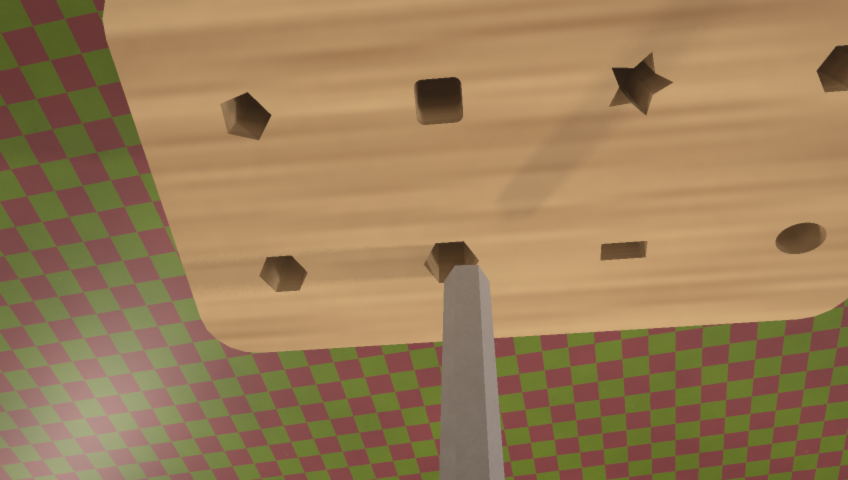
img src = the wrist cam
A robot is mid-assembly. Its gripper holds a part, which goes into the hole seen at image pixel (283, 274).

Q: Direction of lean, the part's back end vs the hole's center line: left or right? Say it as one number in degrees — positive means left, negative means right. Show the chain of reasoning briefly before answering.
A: Tip at (466, 281)
30 mm back along its center line: (469, 392)
If it were straight, that would be at (476, 390)
The difference has a component of 5.6 px left
At about 6.21 px/mm, that's 5.6 / 6.21 = 0.9 mm
Its back end leans asin(0.9 / 30) = 2° that way, so its tip points right
So: 2
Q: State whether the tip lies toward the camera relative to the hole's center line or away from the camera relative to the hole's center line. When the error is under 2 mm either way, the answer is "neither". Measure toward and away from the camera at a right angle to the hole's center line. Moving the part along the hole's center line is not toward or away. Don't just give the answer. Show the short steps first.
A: Tip at (466, 281), hole at (283, 274)
Gap along the axis ≈ 8.1 mm
Pushed straight in, it lands at (464, 259)
Its miss has a component of 38.0 px toward the camera
Scale that way ≈ 3.92 px/mm
Offset = 38.0 / 3.92 = 9.7 mm
So: toward
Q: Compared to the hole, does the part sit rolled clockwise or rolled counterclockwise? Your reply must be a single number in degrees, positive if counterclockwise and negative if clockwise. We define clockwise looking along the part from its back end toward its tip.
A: -3
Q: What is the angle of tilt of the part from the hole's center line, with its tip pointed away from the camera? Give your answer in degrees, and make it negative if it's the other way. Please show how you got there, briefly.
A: Tip at (466, 281)
30 mm back along its center line: (469, 392)
If it were straight, that would be at (476, 390)
The difference has a component of 3.4 px away from the camera
At about 4.68 px/mm, that's 3.4 / 4.68 = 0.7 mm
Its back end leans asin(0.7 / 30) = 1° that way, so its tip points toward the camera
So: -1
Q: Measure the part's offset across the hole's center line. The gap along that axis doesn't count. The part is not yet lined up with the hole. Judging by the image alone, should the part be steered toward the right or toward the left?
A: Toward the left
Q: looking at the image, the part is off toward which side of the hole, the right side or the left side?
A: the right side
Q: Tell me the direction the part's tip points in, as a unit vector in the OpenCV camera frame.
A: [0.04, -0.54, 0.84]
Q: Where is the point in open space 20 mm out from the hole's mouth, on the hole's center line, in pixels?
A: (262, 334)
